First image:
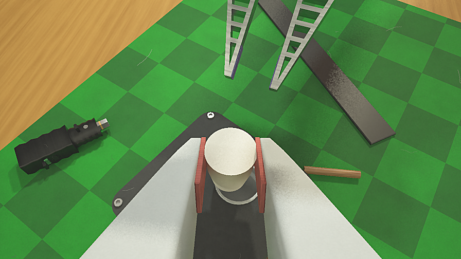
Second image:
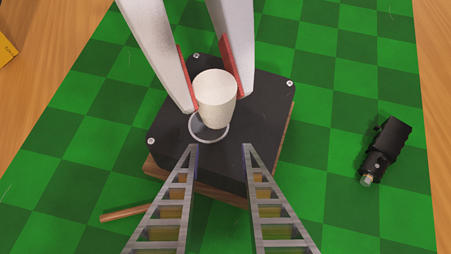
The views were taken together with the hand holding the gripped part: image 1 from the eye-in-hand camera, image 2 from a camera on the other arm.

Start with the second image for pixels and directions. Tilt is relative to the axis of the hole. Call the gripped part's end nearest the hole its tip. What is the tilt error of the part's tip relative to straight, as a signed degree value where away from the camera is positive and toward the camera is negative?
-1.9°

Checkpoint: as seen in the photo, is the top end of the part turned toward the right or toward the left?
left

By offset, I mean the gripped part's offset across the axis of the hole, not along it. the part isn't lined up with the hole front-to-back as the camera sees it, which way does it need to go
forward, toward the camera

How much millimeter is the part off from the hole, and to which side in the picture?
5.2 mm to the right
